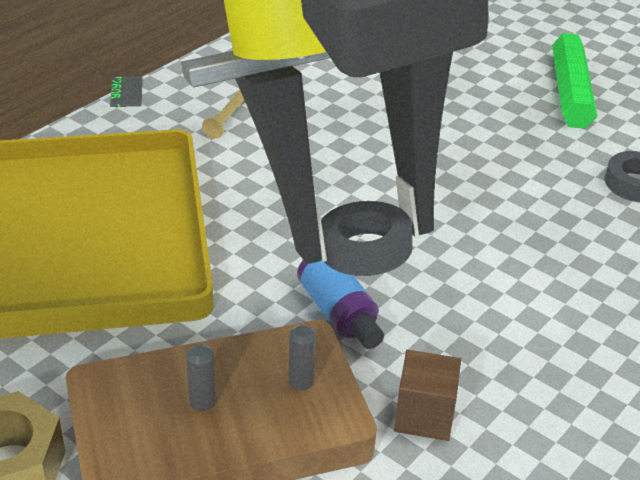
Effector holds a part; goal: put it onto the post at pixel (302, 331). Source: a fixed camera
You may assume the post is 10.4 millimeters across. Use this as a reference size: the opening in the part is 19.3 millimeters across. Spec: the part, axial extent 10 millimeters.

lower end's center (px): (366, 248)
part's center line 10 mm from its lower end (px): (364, 226)
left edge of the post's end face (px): (294, 330)
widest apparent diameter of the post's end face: 17 px
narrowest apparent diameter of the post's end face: 12 px
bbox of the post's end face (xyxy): [294, 325, 311, 336]
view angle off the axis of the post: 46 deg
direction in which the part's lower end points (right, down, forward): [0.08, 0.82, 0.56]
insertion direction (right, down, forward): [-0.04, 0.77, 0.63]
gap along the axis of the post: 39.0 mm
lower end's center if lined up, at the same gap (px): (305, 253)
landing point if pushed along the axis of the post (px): (359, 326)
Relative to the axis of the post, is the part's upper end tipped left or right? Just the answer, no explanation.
left
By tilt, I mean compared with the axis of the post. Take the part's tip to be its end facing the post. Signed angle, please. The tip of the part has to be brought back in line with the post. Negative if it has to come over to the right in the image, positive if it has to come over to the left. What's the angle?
7°
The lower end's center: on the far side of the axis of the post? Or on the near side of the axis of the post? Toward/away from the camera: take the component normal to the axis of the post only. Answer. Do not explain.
far side
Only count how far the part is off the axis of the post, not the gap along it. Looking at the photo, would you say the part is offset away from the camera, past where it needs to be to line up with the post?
Yes
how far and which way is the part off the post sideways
21.8 mm right
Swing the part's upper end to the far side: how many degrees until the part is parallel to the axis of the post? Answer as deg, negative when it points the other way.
-5
